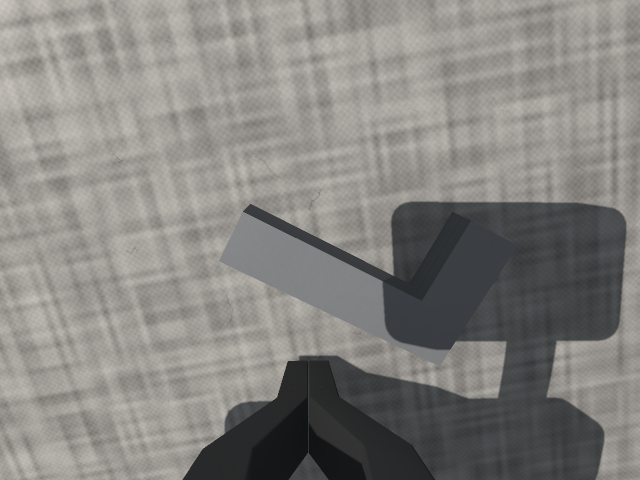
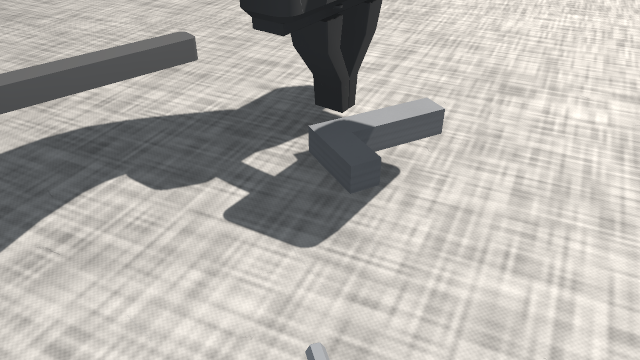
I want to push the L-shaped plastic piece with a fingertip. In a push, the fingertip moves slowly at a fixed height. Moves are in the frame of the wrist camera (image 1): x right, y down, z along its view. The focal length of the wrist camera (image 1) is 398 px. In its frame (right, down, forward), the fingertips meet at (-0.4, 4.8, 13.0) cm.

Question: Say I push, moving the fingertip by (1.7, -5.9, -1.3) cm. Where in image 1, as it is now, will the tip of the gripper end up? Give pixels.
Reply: (365, 202)

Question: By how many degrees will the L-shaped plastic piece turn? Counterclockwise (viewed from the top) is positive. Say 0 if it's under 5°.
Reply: -51

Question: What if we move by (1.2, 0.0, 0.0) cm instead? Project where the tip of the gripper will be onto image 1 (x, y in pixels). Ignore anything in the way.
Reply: (344, 385)

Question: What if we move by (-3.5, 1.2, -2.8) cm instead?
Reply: (166, 475)
